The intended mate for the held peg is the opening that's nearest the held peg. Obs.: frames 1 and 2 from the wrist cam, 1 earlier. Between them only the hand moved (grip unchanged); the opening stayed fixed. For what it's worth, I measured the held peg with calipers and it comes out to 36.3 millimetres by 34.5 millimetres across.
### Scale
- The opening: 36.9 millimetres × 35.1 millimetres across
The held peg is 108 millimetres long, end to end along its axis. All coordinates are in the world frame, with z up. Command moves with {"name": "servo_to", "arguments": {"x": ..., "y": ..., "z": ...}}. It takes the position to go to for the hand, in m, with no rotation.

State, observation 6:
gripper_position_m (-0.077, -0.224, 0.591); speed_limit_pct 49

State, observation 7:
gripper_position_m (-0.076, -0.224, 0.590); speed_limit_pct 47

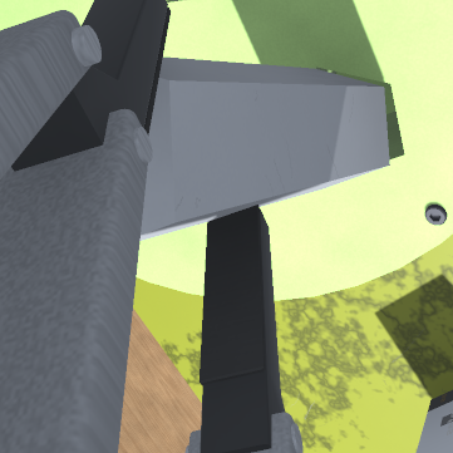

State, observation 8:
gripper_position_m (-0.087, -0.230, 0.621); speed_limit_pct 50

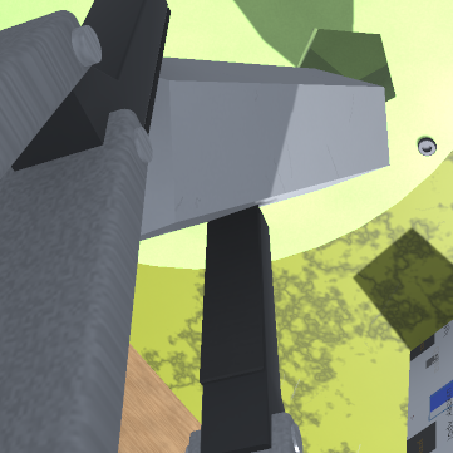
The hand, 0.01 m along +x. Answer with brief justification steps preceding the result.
Now at (-0.087, -0.230, 0.621)
Move by (0.010, 0.000, 0.000)
x: -0.087 + 0.010 = -0.077
y: -0.230 + 0.000 = -0.230
z: 0.621 + 0.000 = 0.621
So: {"name": "servo_to", "arguments": {"x": -0.077, "y": -0.230, "z": 0.621}}
